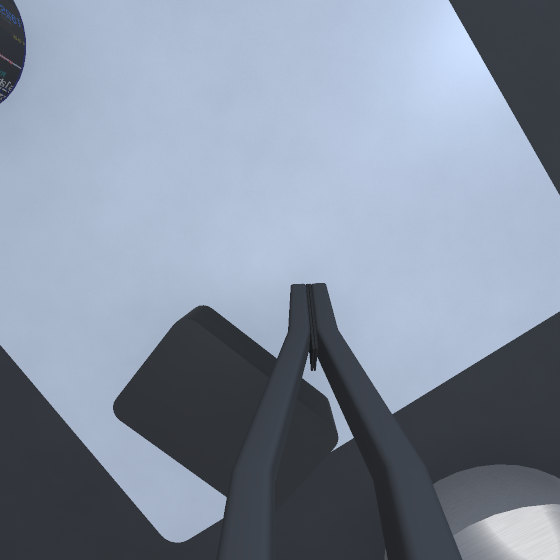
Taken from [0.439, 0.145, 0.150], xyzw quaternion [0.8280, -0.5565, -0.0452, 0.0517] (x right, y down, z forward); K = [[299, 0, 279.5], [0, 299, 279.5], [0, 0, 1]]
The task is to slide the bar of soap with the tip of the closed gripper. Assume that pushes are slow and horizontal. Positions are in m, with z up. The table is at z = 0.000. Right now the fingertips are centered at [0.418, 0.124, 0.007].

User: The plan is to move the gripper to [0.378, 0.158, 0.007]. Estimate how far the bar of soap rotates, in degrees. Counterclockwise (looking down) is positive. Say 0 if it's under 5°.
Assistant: 34

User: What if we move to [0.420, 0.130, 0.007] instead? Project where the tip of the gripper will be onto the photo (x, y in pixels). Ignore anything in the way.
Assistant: [299, 288]

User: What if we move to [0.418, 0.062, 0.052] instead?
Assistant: [481, 387]

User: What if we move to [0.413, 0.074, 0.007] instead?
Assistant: [397, 343]

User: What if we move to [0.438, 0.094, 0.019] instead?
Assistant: [390, 284]
